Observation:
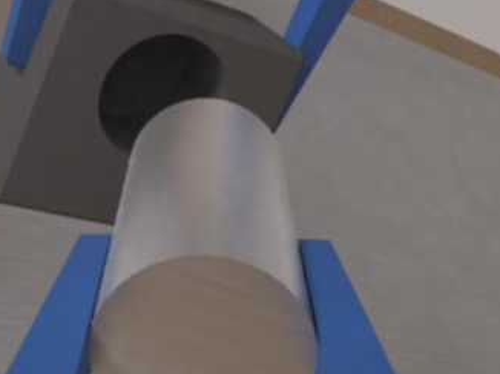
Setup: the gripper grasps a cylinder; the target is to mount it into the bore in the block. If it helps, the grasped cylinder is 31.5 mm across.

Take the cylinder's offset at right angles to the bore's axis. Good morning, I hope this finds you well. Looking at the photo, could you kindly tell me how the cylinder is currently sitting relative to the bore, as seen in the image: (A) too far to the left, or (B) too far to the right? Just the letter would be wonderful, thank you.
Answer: A

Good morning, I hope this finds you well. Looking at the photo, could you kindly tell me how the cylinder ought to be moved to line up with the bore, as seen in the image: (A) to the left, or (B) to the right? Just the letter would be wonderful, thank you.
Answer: B

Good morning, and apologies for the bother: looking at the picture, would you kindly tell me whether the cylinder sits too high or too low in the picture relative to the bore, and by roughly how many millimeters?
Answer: Too low, by 4 mm

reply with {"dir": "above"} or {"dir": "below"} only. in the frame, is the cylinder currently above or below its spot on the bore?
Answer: {"dir": "below"}

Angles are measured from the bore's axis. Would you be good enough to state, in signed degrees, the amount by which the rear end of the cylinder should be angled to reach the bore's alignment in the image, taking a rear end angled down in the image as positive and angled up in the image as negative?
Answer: +4°

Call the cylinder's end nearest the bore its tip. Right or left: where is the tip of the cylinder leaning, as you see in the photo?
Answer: right

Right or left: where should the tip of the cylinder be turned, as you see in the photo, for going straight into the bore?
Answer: left
